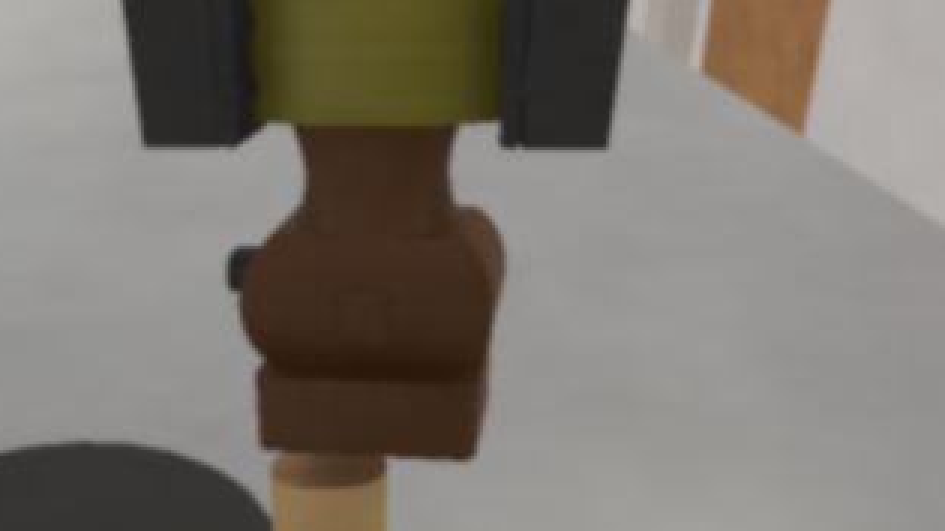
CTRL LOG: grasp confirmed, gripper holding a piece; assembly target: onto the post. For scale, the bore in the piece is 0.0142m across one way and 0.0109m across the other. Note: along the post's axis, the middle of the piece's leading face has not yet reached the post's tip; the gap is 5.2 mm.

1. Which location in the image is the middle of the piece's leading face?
(378, 422)
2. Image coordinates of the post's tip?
(328, 466)
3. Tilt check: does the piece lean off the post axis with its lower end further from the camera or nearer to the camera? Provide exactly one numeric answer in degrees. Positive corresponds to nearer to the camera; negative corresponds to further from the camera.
6
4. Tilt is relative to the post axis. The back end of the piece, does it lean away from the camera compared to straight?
Yes
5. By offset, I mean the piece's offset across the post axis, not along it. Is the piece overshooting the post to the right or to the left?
right
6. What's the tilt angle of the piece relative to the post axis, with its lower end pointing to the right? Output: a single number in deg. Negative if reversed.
0
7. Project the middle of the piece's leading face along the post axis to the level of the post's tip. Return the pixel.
(378, 464)
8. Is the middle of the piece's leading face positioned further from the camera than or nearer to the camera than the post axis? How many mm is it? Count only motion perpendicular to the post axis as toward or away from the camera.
further, 0.2 mm
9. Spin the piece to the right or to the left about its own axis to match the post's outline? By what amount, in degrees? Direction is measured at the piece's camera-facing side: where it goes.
right, 14°
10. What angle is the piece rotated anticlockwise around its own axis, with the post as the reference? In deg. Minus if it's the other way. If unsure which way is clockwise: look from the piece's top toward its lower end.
-14
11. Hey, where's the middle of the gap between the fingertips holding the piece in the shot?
(375, 138)
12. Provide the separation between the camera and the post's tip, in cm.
13.5 cm
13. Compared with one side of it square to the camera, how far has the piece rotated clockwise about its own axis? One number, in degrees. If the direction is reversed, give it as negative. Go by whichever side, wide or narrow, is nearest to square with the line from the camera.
9
